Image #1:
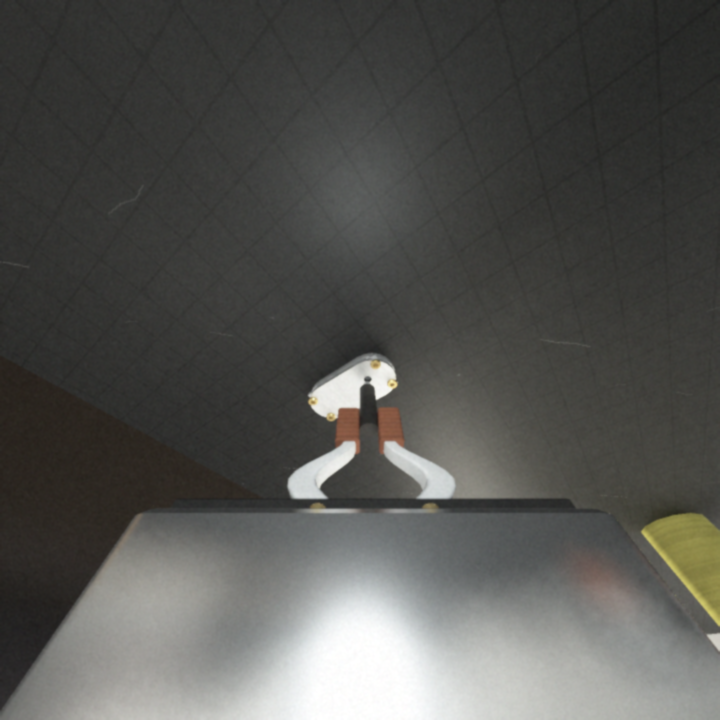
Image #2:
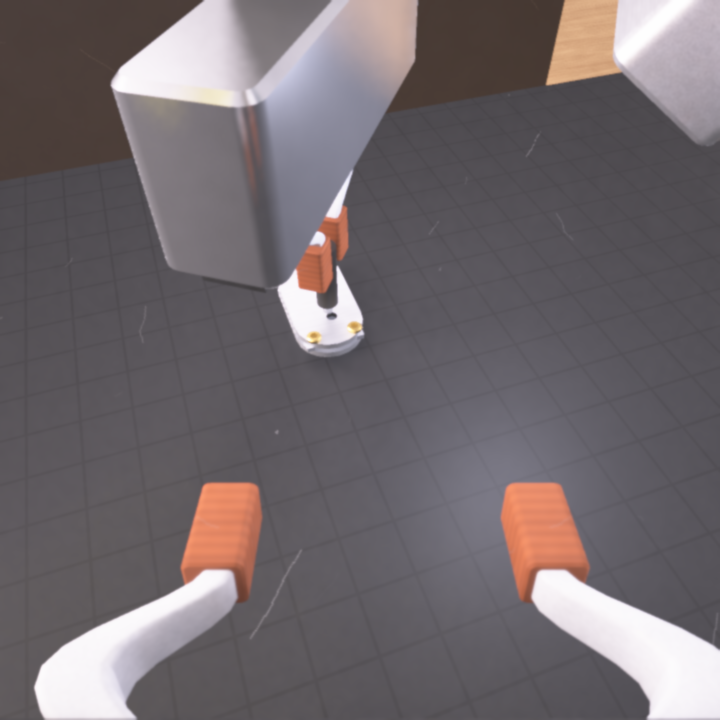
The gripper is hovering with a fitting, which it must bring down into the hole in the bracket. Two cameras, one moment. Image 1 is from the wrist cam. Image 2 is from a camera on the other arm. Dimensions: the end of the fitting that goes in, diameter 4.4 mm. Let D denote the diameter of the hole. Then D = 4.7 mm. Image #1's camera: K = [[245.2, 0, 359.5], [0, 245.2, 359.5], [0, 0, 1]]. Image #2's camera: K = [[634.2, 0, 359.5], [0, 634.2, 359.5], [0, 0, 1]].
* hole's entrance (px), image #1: (367,379)
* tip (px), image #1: (367,384)
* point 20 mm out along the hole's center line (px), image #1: (368,403)
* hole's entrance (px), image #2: (331,316)
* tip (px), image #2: (327,310)
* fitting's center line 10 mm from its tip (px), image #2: (326,292)
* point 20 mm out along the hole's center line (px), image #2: (330,279)
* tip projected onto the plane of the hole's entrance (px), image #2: (328,314)
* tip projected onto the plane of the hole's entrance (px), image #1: (366,381)

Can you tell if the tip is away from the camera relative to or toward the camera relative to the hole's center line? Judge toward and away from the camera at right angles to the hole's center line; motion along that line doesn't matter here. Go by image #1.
away

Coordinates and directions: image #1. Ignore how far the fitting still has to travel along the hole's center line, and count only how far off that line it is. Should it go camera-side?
Yes.

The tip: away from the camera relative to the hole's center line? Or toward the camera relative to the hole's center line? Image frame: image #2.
away

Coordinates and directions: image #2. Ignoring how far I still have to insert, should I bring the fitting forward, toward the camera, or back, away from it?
I should bring it forward.
